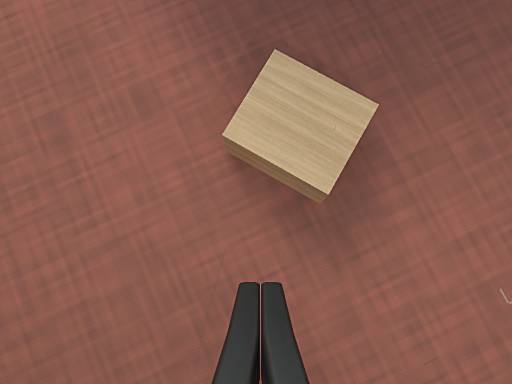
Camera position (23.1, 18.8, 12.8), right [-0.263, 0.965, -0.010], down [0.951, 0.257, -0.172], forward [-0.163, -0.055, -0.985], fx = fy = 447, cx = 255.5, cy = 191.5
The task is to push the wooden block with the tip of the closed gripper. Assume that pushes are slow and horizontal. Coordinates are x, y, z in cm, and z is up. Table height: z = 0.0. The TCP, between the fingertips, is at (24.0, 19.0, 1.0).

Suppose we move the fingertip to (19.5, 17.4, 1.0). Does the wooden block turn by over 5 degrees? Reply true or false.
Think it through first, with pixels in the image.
The push goes from (260, 307) to (245, 126).
In the image, it goes mostly up.
The center of mass is at (298, 129).
The push's line passes left of the center of mass.
Pushing up, left of the center of mass, turns it clockwise.
Answer: true
